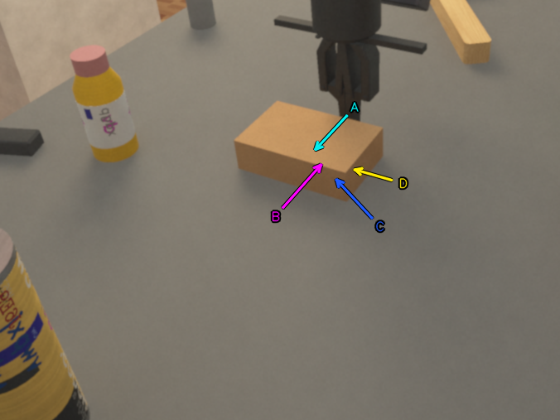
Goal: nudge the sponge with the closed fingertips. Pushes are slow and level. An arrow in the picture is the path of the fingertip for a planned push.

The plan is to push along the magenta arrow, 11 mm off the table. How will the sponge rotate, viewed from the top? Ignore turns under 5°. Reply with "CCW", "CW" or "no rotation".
CCW
